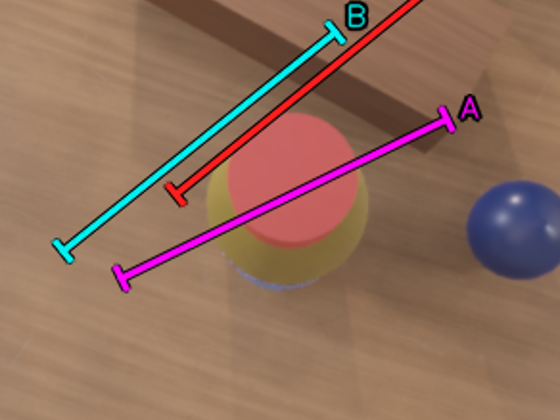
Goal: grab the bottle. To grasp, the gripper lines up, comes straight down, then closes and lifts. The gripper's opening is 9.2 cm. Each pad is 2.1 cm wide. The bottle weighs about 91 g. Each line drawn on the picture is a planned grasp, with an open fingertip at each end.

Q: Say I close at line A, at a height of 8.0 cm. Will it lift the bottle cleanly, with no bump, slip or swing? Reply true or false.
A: true
